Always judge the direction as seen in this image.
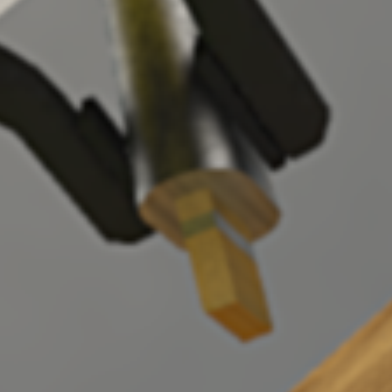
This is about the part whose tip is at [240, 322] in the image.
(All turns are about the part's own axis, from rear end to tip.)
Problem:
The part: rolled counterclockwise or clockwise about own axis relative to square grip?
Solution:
Clockwise
